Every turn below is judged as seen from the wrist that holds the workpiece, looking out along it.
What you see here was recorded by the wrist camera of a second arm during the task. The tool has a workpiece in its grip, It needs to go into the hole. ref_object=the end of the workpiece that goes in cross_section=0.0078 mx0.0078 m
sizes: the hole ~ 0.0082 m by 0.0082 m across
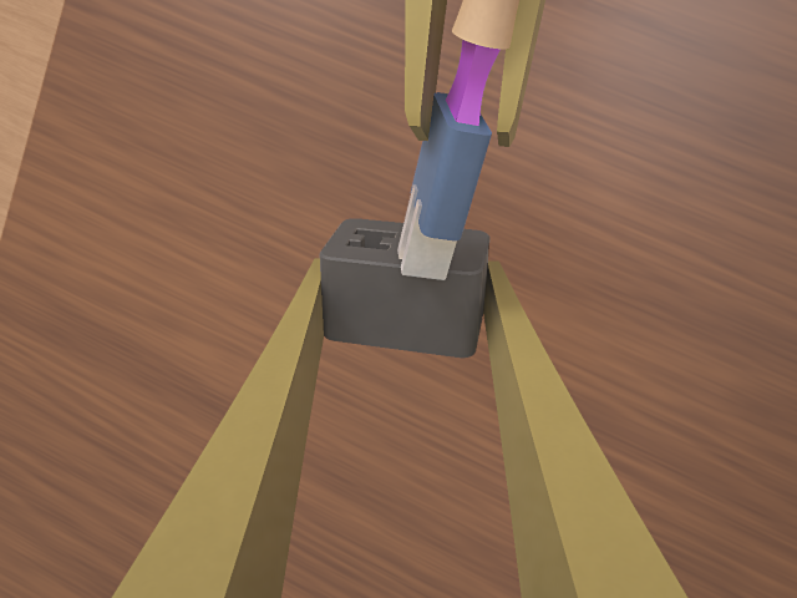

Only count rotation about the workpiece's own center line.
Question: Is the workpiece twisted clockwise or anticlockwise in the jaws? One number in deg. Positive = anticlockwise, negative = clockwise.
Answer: 18
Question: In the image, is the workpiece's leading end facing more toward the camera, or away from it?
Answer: away
